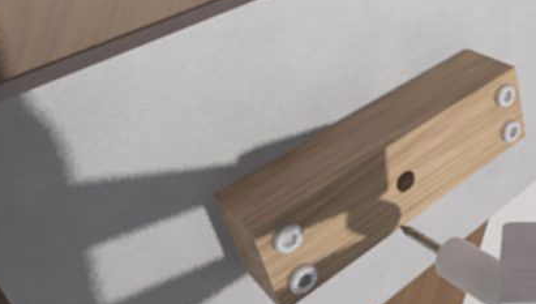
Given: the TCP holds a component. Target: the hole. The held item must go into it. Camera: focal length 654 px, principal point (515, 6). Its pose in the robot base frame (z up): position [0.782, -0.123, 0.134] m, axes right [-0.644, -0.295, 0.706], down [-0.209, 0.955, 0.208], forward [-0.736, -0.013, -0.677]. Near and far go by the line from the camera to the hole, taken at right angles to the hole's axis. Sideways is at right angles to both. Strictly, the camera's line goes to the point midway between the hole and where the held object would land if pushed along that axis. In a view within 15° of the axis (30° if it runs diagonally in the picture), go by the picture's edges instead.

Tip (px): (399, 225)
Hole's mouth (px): (405, 181)
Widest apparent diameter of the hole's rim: 24 px
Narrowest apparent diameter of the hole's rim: 16 px
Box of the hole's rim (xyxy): [396, 170, 415, 192]
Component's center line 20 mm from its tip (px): (456, 259)
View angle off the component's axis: 42°
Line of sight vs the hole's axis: 45°
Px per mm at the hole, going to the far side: 3.2
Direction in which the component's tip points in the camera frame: [-0.70, -0.11, 0.71]
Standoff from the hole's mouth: 1.2 mm
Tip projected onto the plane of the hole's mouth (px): (396, 223)
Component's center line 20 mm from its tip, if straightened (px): (457, 268)
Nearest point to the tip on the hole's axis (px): (409, 183)
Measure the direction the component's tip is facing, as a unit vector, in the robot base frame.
[-0.05, 0.09, -0.99]
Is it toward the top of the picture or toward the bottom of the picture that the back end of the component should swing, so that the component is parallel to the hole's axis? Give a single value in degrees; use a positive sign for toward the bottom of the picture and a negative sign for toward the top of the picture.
4
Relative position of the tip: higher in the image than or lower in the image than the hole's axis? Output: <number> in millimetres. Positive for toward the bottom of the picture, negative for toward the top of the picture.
8.4
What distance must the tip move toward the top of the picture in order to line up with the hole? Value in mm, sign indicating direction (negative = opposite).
8.4
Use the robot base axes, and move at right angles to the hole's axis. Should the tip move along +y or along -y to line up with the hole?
-y
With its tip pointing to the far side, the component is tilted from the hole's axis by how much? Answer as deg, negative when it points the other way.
5
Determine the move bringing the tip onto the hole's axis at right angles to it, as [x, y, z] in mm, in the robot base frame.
[1.0, -9.8, 0.0]
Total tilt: 6°
